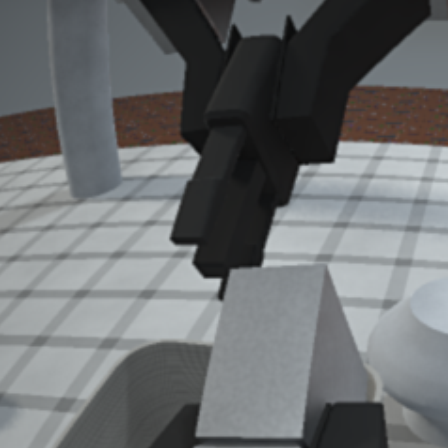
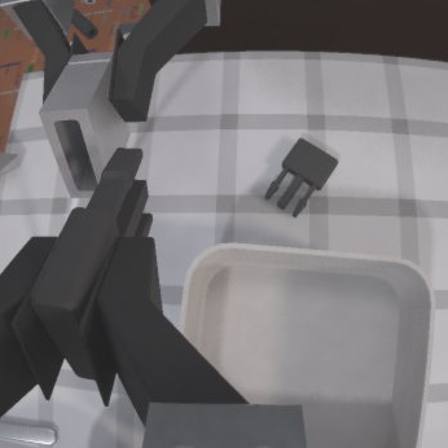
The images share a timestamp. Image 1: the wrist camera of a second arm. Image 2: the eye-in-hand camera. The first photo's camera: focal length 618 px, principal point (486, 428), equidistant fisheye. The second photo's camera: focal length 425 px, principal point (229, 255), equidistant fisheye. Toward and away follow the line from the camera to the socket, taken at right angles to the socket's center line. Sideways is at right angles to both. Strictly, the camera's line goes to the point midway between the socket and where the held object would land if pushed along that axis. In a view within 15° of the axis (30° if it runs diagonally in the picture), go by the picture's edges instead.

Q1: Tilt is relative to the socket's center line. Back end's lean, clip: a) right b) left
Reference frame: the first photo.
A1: a
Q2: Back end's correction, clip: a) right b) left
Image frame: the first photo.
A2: b
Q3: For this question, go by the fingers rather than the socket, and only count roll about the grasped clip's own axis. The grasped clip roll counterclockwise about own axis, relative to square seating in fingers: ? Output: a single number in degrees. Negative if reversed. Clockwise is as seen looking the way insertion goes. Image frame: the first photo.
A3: 0
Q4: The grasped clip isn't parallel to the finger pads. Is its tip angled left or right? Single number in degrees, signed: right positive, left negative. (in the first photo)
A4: -6
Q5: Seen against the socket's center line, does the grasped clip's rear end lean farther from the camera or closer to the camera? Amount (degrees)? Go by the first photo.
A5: Closer, 8°
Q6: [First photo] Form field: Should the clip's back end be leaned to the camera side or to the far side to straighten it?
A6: The back end should be leaned 8° to the far side.
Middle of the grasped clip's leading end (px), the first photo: (212, 272)
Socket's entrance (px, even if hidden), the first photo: (307, 329)
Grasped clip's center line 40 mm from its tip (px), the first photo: (270, 105)
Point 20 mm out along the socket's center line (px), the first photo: (324, 230)
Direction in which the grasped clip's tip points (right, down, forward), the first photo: [-0.09, 0.96, -0.27]
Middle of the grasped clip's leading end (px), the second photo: (135, 186)
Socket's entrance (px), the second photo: (77, 158)
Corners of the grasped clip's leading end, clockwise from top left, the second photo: (116, 147), (142, 148), (153, 220), (130, 218)
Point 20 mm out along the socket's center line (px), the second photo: (57, 212)
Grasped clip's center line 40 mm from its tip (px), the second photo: (83, 321)
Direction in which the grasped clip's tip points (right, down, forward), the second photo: [0.11, -0.75, 0.66]
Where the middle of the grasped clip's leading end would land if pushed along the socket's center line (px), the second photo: (143, 154)
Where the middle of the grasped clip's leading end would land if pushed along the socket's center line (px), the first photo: (197, 332)
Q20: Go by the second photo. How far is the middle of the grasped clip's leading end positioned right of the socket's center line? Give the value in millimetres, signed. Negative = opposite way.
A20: +17.2
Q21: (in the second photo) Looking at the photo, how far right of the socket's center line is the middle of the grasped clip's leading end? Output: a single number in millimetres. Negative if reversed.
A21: +17.2
